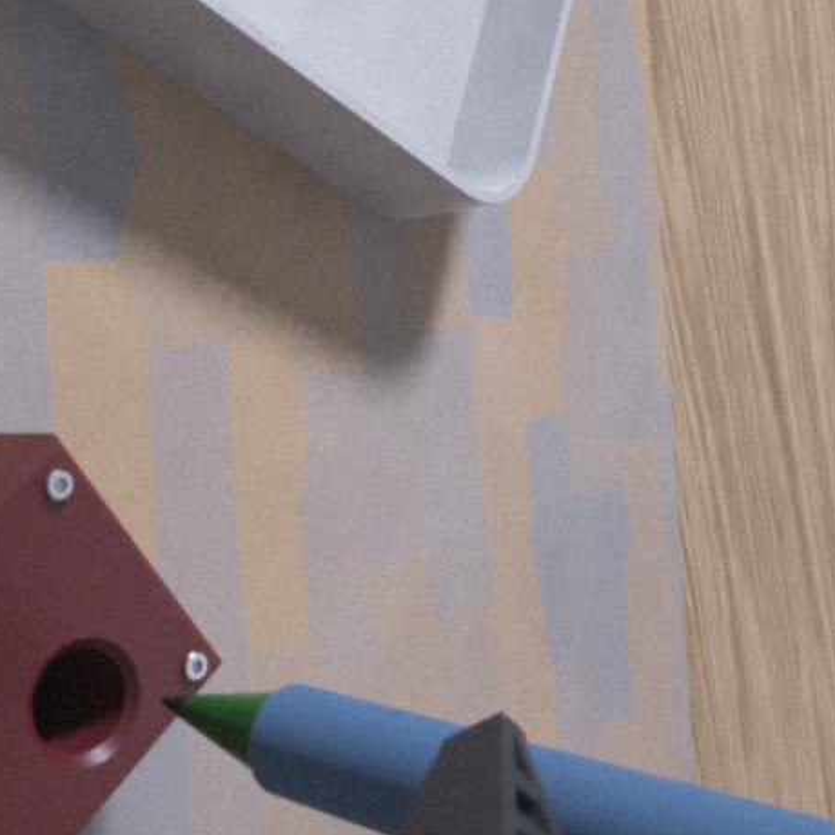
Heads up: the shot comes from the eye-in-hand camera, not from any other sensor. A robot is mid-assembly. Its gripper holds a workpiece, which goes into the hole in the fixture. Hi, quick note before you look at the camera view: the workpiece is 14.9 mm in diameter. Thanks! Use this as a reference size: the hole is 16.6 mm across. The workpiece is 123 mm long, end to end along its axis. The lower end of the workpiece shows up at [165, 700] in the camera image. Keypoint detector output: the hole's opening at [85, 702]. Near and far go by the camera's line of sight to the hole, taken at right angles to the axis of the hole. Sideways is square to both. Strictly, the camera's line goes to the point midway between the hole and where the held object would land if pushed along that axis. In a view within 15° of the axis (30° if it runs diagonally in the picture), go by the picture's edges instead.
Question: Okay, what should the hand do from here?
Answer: Tilt the workpiece's tail end 3.8 deg to the near side, pivoting on its leading end. Shift the workpiece 4 mm toward the bottom of the picture and 4 mm to the near side. Then slide it straight in.
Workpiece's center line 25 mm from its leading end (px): [281, 736]
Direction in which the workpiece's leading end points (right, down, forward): [-0.70, -0.03, 0.71]
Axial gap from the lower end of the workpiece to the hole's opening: 14 mm
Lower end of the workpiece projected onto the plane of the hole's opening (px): [116, 686]
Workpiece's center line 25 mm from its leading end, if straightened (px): [273, 732]
